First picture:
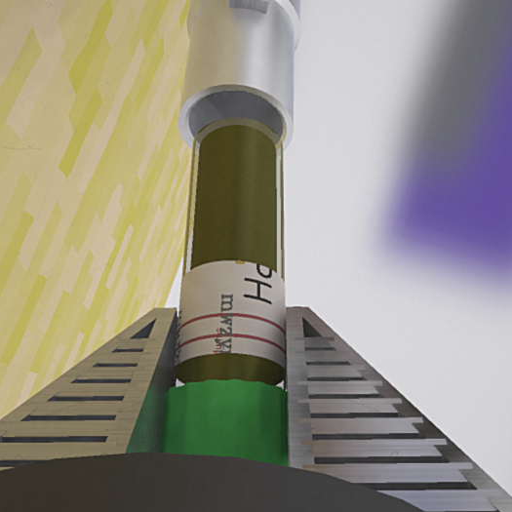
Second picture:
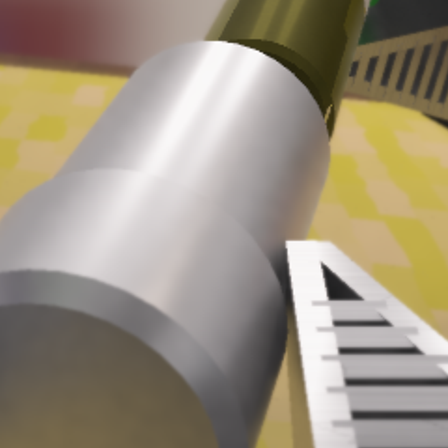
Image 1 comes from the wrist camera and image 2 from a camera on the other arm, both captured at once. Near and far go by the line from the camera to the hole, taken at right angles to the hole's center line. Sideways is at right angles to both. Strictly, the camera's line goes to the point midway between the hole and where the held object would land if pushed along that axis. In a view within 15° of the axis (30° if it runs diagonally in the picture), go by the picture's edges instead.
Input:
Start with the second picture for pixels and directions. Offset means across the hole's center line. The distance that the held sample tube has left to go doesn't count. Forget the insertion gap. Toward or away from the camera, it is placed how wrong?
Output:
Too much toward the camera
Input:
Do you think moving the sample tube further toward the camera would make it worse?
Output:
Yes
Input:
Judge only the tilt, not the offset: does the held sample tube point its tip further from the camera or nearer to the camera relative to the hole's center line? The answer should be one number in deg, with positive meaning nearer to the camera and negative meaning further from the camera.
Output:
-1
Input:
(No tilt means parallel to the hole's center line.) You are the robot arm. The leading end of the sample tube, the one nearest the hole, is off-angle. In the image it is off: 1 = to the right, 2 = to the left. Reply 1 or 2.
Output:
1
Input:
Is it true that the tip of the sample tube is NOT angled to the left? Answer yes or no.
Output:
yes
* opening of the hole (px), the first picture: (235, 129)
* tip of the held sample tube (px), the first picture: (238, 146)
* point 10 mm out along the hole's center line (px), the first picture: (233, 161)
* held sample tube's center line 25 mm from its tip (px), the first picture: (235, 239)
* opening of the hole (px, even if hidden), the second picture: (219, 145)
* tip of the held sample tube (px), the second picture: (253, 116)
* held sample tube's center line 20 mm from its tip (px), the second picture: (279, 51)
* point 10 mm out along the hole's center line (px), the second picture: (237, 111)
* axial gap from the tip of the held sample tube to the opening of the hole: 8 mm
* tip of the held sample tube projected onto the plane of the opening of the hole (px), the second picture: (240, 143)
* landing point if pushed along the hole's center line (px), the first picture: (240, 121)
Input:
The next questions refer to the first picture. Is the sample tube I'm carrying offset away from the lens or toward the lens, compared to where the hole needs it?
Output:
It's offset toward the lens.
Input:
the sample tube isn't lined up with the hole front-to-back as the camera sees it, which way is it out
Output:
forward, toward the camera
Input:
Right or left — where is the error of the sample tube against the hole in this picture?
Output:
Right
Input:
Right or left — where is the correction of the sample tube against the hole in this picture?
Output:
Left
